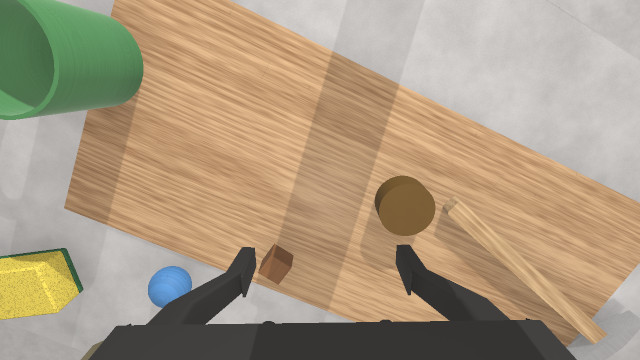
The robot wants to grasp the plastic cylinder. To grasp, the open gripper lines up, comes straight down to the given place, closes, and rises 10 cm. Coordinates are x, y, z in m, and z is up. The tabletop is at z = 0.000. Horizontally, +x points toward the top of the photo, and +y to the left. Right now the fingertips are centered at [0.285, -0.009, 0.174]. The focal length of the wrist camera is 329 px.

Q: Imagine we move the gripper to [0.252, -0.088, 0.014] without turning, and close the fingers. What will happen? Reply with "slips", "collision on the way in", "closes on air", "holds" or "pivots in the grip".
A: holds

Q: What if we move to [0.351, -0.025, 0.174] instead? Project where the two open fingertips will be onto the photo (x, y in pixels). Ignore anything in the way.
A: [281, 122] and [441, 118]

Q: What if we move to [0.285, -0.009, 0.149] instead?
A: [264, 234] and [386, 231]

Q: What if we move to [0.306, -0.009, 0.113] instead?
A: [271, 180] and [378, 178]

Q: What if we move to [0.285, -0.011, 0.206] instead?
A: [244, 298] and [416, 295]

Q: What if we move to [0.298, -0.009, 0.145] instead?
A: [264, 209] and [386, 207]

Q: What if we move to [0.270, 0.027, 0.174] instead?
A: [187, 282] and [323, 280]

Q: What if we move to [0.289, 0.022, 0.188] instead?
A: [180, 264] and [334, 262]
